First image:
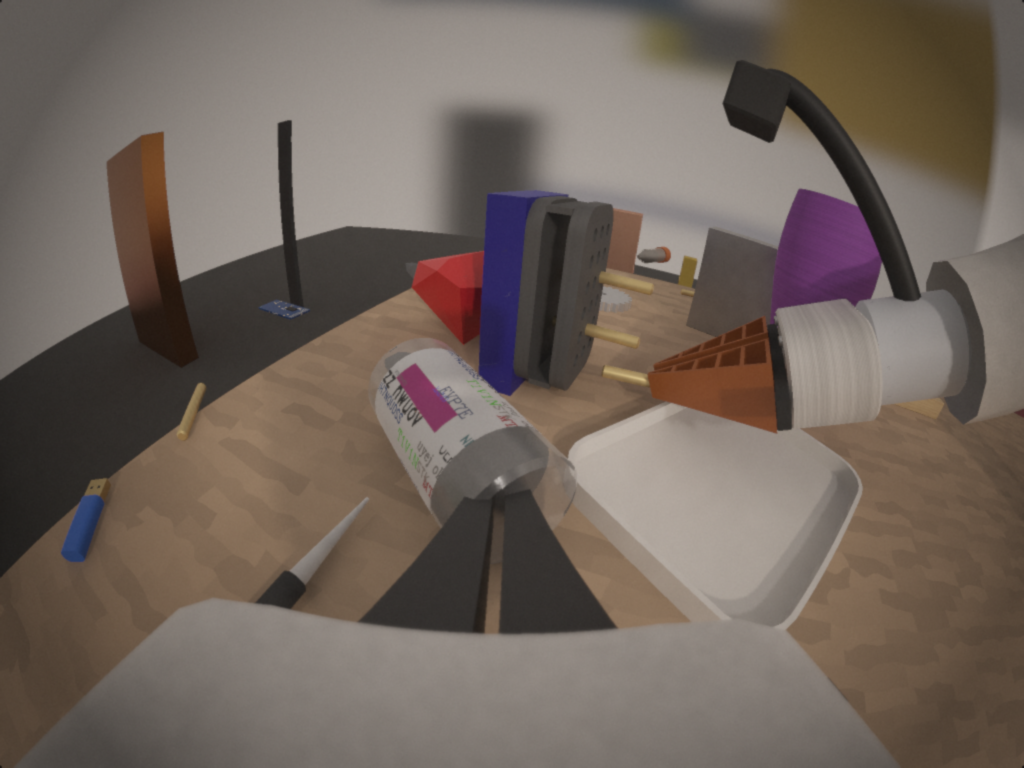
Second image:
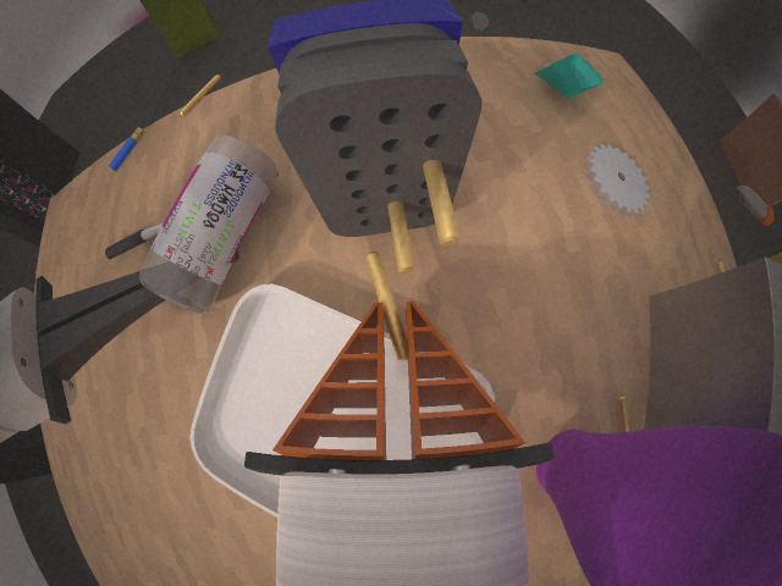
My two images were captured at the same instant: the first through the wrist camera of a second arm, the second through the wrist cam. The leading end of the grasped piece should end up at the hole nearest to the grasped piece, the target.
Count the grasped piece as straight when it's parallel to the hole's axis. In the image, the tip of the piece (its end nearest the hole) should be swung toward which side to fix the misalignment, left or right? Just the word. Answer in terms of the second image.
right
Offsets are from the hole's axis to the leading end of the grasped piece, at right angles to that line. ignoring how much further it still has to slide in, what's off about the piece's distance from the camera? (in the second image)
it's too far
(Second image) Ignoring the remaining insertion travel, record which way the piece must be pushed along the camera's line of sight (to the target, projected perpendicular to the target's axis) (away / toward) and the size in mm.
Toward, 1 mm
